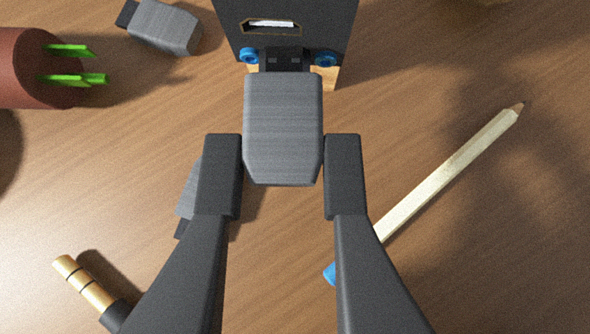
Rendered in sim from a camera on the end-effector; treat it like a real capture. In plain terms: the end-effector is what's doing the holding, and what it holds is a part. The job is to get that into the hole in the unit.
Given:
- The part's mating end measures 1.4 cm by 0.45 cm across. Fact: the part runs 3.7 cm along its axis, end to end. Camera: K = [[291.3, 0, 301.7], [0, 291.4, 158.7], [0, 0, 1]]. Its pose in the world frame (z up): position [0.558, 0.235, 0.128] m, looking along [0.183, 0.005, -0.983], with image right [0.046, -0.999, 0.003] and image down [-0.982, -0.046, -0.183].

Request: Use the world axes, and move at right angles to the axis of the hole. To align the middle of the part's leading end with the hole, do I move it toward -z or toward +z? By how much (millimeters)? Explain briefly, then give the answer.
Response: Move to the right ≈ -4.0 mm, along [0.00, -0.99, -0.12]
Move away from the viewer ≈ -5.9 mm, along [0.00, 0.12, -0.99]
z: -4.0 × -0.12 + -5.9 × -0.99 = 6.3 mm
Answer: 6.3 mm +z
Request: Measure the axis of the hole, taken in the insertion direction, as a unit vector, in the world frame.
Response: [1.00, 0.00, 0.00]
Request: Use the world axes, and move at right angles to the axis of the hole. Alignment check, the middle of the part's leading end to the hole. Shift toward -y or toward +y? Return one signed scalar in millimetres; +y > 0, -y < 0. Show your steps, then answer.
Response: Move to the right ≈ -4.0 mm, along [0.00, -0.99, -0.12]
Move away from the viewer ≈ -5.9 mm, along [0.00, 0.12, -0.99]
y: -4.0 × -0.99 + -5.9 × 0.12 = 3.3 mm
Answer: +3.3
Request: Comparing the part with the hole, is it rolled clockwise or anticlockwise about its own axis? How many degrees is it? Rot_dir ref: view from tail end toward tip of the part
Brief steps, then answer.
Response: Across its tip, its midline runs from (259, 50) to (310, 50)
Matched to the hole, that would run from (259, 50) to (310, 50)
So it's rolled about 0°
Answer: 0°
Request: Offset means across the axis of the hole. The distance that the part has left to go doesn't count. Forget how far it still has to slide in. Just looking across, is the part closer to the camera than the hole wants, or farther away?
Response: farther away
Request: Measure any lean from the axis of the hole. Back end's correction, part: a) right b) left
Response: b
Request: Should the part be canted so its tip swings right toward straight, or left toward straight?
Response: Right
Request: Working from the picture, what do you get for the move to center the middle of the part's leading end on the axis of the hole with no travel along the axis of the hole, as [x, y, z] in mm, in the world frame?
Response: [0.0, 3.3, 6.3]
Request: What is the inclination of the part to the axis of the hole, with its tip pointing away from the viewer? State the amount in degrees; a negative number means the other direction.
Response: +1
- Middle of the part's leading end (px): (284, 50)
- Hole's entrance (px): (271, 27)
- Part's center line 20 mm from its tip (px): (283, 120)
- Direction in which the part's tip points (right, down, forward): [0.00, -0.98, 0.19]
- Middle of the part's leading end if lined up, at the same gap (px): (270, 36)
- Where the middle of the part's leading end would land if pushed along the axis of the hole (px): (285, 41)
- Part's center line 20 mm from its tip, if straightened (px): (280, 120)
